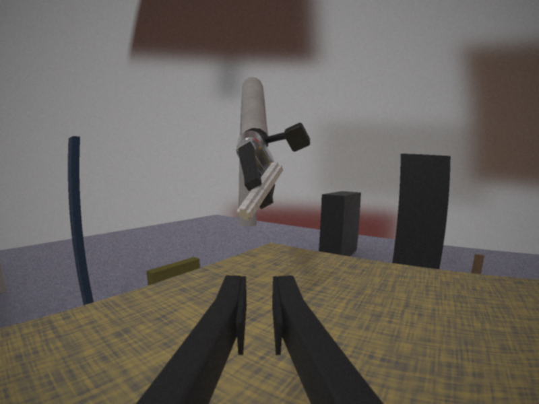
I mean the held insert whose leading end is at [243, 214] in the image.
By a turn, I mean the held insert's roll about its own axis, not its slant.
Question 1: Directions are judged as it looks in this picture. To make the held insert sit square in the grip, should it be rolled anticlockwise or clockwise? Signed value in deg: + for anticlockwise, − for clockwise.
16.2

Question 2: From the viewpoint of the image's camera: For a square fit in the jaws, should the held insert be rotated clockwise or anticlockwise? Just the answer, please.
anticlockwise

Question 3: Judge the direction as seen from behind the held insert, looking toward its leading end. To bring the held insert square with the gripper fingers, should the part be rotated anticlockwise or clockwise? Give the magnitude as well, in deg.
clockwise, 16.2°
